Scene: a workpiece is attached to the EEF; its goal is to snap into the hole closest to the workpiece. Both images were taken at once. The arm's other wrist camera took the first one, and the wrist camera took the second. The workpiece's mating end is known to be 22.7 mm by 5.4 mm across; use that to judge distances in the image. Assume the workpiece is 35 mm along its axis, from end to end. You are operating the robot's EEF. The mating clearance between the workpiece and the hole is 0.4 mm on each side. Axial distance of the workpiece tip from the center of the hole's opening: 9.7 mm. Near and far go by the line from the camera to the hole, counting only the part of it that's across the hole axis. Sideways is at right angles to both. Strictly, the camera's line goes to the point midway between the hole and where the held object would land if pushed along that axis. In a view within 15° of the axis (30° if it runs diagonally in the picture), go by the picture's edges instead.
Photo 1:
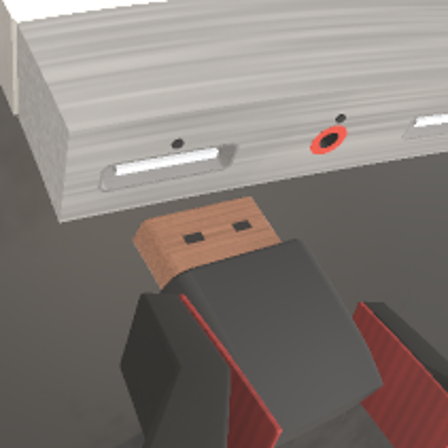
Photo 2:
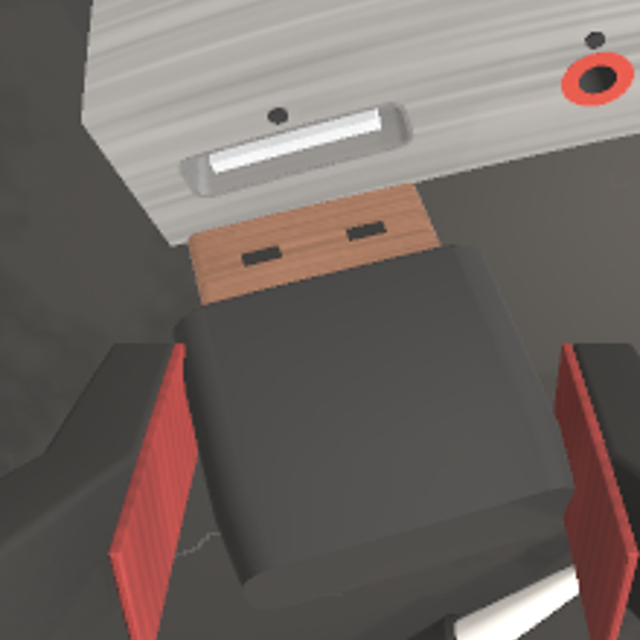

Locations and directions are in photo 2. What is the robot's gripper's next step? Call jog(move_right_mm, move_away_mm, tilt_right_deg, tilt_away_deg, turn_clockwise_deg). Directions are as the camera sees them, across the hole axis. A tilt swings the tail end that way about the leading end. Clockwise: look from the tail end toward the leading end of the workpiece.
jog(0.0, 0.0, -9, 2, -13)
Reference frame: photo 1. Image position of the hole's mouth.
(170,166)
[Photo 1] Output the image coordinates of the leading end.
(194,217)
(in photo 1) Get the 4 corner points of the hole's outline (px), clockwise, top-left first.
(104,167), (237,143), (228,167), (100,191)
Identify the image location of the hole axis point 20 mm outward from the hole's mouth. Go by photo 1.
(219,276)
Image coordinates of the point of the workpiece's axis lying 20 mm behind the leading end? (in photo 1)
(262,329)
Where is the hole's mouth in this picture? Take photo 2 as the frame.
(295,151)
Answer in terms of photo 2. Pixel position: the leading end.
(303,223)
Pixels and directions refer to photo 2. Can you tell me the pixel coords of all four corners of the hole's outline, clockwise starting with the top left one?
(178,163), (399,103), (411,141), (200,197)
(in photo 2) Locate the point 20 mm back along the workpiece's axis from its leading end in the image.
(360,393)
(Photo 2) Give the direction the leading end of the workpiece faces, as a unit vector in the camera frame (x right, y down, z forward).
[-0.28, -0.85, 0.45]
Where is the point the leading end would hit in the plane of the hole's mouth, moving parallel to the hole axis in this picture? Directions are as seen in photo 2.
(295,151)
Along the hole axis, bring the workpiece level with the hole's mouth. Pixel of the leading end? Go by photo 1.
(170,166)
